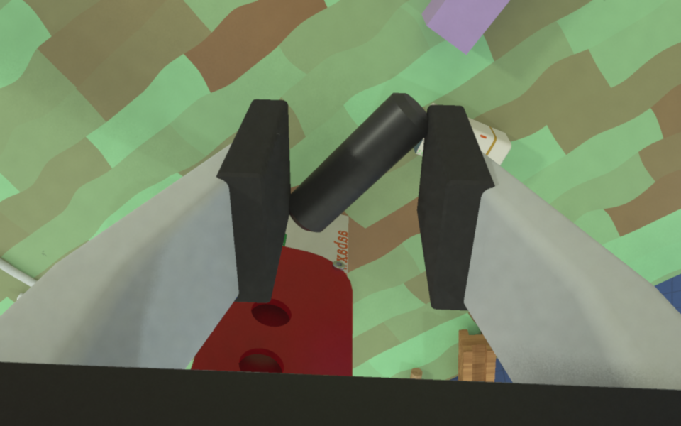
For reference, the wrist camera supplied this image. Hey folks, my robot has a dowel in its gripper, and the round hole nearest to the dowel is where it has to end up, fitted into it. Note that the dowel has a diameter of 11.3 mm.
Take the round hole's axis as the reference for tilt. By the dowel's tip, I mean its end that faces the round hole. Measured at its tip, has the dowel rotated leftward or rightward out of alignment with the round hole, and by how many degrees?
Leftward, 28°
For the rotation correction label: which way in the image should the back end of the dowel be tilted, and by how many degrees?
Left, 28°
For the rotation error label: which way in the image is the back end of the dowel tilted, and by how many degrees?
Right, 28°
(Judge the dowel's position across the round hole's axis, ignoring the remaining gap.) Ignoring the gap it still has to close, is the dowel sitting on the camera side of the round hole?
No
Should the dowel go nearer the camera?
Yes
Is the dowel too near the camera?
No
